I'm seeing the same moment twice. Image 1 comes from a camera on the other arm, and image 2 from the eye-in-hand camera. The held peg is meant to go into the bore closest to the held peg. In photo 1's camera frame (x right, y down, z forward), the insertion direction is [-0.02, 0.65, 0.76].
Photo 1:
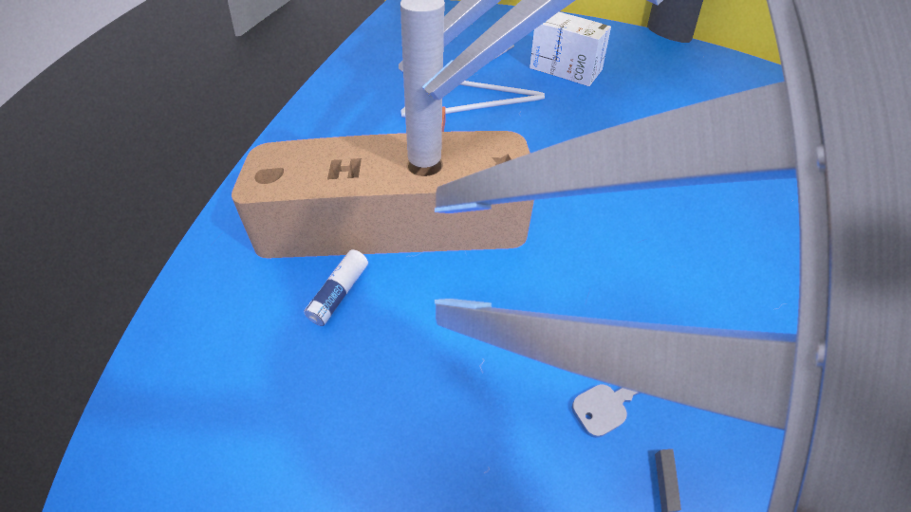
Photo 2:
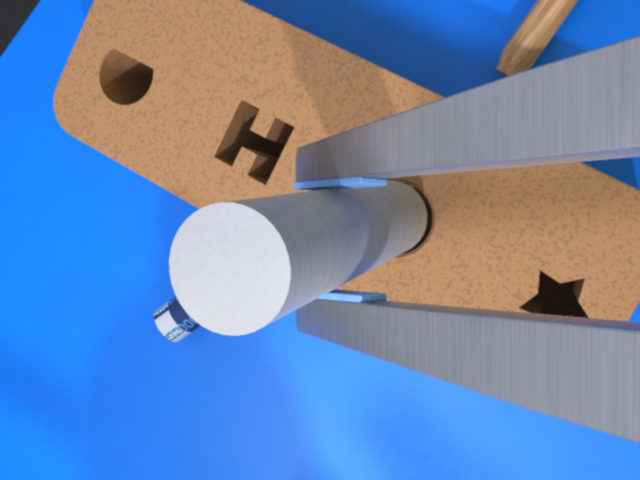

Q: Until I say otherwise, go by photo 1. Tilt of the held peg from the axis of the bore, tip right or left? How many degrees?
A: Left, 0.6 deg

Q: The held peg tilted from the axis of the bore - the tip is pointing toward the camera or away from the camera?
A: Away
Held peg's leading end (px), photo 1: (424, 155)
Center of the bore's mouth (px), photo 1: (424, 164)
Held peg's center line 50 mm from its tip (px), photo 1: (423, 86)
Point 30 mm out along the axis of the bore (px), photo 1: (423, 123)
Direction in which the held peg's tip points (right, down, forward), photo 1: [-0.03, 0.56, 0.83]
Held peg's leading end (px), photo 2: (391, 217)
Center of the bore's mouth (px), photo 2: (396, 218)
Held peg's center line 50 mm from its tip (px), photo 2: (332, 236)
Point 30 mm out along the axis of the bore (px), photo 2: (371, 214)
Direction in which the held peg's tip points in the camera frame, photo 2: [0.33, -0.11, 0.94]
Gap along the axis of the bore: 7.0 mm
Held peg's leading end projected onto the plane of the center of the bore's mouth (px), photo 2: (396, 218)
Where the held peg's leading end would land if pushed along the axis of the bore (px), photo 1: (424, 164)
